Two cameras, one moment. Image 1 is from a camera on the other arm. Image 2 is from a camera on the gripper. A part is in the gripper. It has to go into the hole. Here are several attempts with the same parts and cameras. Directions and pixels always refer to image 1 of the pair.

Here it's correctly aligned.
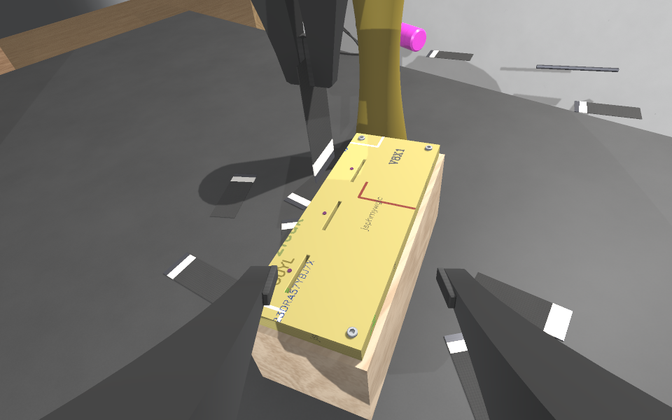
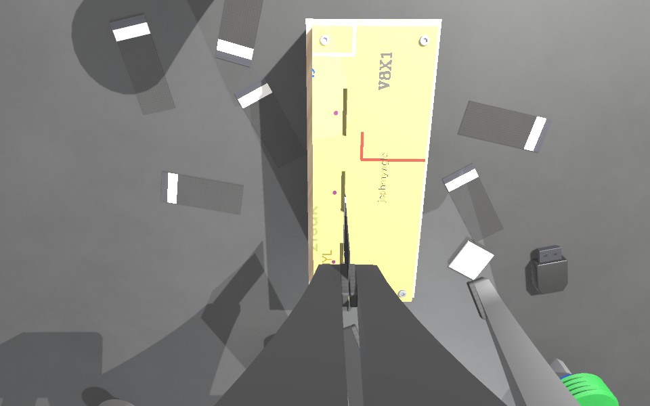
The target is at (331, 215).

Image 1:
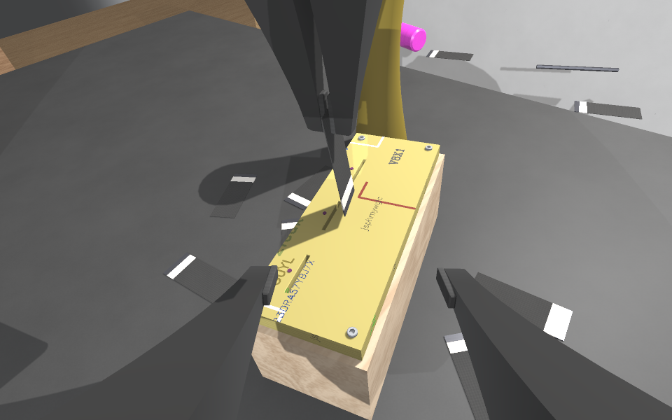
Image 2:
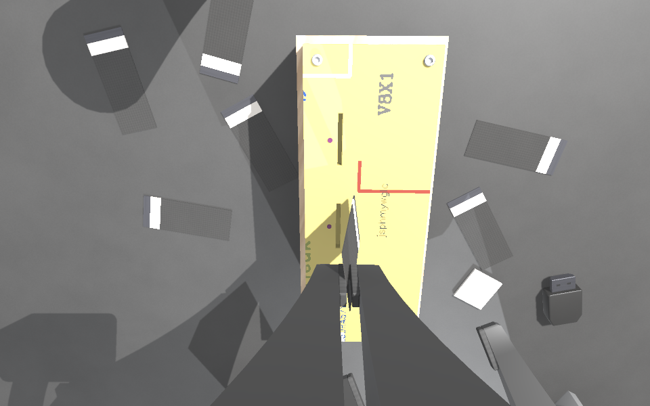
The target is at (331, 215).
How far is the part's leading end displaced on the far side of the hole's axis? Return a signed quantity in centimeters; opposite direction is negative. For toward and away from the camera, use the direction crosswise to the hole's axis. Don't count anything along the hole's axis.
+0.21

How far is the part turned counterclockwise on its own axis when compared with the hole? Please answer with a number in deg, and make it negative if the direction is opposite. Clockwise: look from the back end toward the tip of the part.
+8

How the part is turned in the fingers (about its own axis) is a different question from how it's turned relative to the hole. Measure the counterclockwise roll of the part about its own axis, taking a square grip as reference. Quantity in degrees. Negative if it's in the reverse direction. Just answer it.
+8

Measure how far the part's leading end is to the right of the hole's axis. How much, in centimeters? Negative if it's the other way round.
+0.96

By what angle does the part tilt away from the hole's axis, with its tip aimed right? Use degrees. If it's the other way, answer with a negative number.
+6

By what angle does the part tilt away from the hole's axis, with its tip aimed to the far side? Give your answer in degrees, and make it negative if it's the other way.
-4
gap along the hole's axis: 0.48 cm

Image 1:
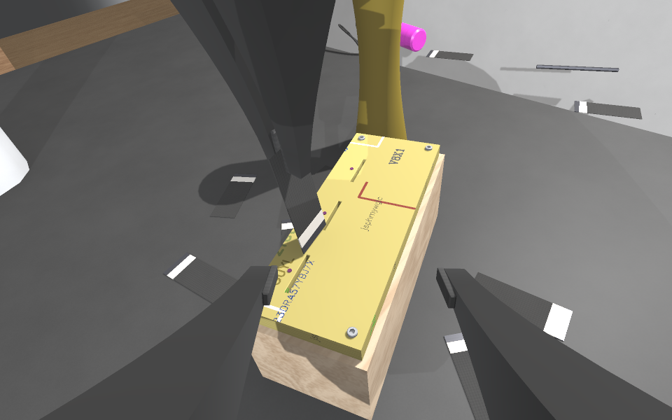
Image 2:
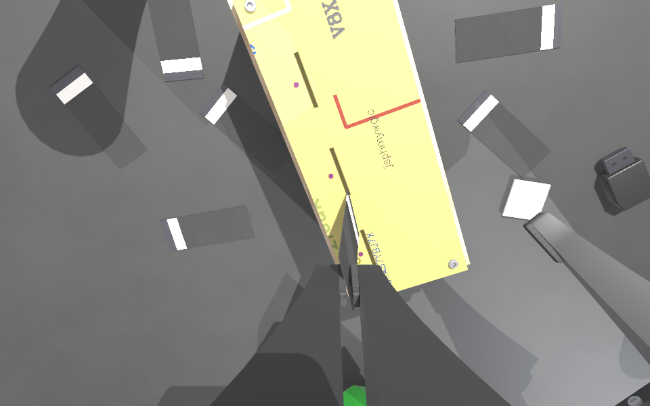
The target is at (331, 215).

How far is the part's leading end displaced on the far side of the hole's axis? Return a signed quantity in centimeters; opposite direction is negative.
-1.55

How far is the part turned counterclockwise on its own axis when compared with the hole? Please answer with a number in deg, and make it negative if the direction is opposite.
-6

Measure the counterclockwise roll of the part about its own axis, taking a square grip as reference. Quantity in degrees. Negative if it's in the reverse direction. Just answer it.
+14

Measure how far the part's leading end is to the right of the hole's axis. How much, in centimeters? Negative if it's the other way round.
-0.99

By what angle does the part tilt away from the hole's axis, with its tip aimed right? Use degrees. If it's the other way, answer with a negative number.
+6

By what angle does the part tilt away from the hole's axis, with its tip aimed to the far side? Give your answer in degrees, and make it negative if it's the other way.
-3
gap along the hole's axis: 0.13 cm
